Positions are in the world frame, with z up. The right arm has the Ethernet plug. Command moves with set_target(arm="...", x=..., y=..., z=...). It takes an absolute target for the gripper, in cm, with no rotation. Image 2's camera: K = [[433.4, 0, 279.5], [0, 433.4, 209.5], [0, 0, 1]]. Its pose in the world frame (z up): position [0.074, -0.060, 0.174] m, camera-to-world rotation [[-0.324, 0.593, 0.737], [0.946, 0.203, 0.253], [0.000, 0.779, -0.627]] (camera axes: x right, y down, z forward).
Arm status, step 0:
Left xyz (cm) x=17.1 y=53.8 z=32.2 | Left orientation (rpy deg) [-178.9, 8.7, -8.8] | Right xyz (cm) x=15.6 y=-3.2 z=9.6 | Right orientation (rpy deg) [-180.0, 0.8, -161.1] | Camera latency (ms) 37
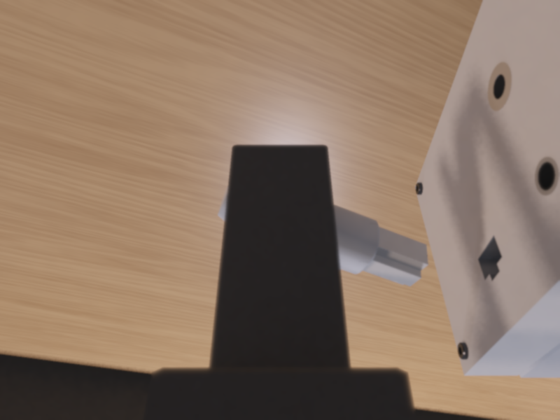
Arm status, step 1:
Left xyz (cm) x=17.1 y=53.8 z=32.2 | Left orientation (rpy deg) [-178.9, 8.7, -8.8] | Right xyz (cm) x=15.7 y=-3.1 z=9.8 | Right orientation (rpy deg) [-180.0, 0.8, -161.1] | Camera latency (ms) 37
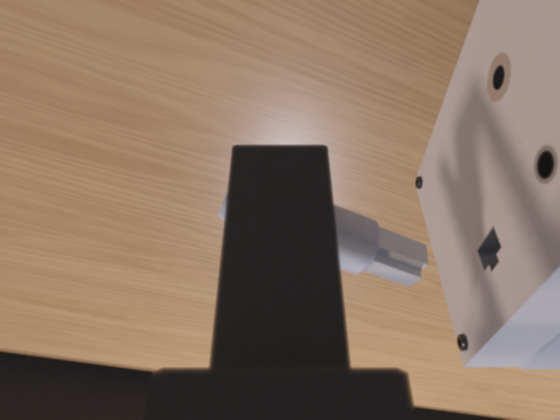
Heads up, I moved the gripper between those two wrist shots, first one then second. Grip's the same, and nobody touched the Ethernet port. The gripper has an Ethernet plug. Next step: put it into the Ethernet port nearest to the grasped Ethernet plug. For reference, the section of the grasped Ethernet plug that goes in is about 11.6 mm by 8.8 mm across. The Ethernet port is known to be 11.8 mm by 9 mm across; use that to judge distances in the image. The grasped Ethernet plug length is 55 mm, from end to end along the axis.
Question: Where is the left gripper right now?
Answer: x=17.1 y=53.8 z=32.2
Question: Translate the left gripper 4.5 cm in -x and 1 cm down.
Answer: set_target(arm="left", x=12.6, y=53.8, z=31.2)
